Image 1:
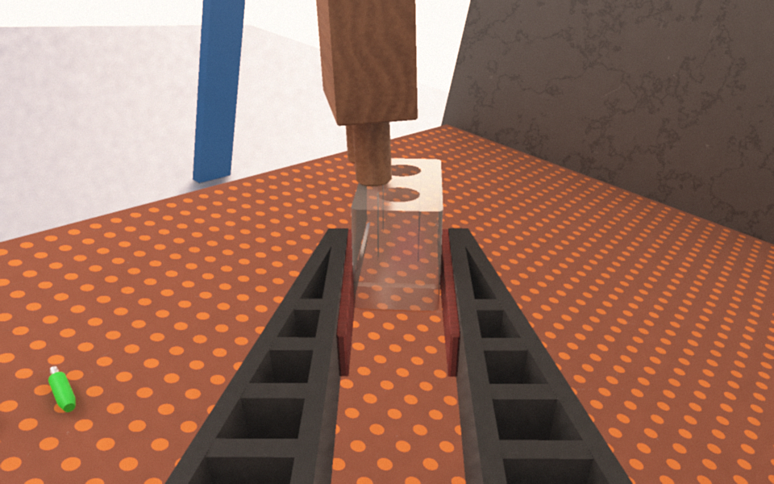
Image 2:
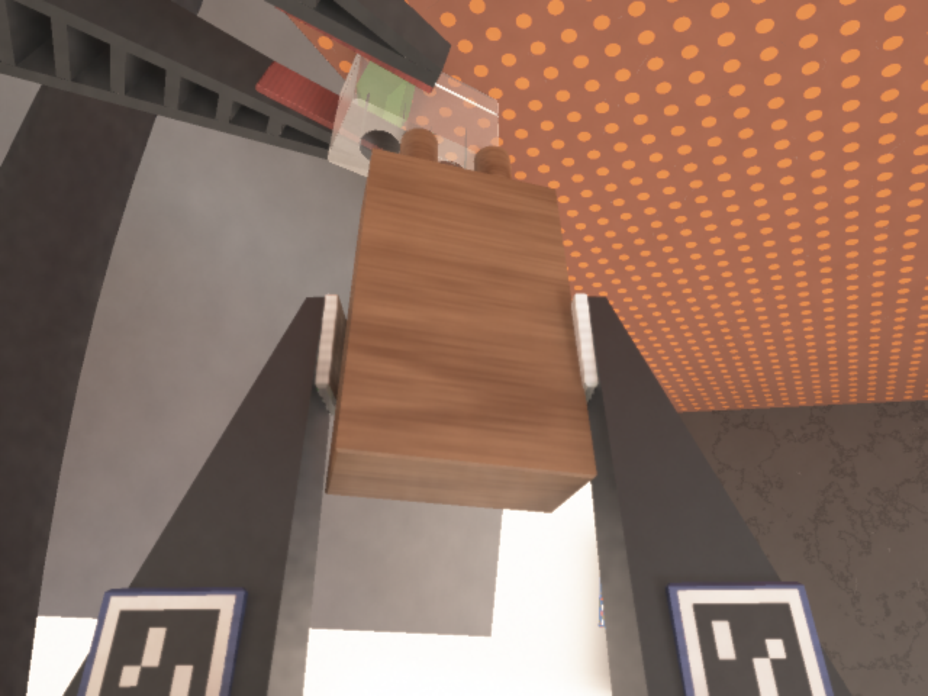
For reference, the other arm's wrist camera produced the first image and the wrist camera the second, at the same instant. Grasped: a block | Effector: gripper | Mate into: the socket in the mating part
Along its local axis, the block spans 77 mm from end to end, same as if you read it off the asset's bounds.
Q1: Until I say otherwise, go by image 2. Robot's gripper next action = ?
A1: Swing the block's tail end 2 deg to the far side, pivoting on its tip. Roll it 13 deg clockwise, as seen from its tail end. Shift the block 9.2 mm left and 4.3 mm to the far side. Then guide it straight in.
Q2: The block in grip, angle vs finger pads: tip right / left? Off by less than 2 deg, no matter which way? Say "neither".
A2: neither
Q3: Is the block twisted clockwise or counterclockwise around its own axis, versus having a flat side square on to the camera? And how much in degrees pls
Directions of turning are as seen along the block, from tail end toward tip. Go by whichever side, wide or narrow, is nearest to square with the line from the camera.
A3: Clockwise, 15 deg
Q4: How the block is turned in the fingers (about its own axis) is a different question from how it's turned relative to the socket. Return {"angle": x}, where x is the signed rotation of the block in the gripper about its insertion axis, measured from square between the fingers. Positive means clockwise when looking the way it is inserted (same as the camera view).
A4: {"angle": 15}
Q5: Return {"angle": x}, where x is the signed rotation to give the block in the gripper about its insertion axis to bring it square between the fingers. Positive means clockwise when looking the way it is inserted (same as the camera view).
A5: {"angle": -15}
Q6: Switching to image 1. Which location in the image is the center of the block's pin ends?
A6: (368, 170)
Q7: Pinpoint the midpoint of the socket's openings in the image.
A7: (400, 181)
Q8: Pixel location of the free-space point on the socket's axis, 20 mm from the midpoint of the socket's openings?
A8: (401, 92)
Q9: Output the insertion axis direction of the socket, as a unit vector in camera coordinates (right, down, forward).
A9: [0.00, 0.91, 0.42]
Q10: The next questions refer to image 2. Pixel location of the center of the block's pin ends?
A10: (456, 151)
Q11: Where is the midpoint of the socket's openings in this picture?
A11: (414, 162)
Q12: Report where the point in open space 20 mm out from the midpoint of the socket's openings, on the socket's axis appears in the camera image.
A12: (408, 227)
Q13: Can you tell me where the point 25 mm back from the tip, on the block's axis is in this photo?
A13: (456, 231)
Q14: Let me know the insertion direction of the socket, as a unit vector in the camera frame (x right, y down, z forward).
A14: [0.01, -0.84, 0.54]
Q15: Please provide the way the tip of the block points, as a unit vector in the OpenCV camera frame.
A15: [-0.01, -0.82, 0.57]
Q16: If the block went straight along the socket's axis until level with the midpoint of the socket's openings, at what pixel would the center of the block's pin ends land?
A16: (456, 149)
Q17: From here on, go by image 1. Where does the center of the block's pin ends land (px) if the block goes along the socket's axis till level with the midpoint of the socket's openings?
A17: (368, 171)
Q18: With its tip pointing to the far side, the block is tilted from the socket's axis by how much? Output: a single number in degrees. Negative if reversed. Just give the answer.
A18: 0
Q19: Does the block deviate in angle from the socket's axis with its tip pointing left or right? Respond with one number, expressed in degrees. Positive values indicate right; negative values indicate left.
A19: 2
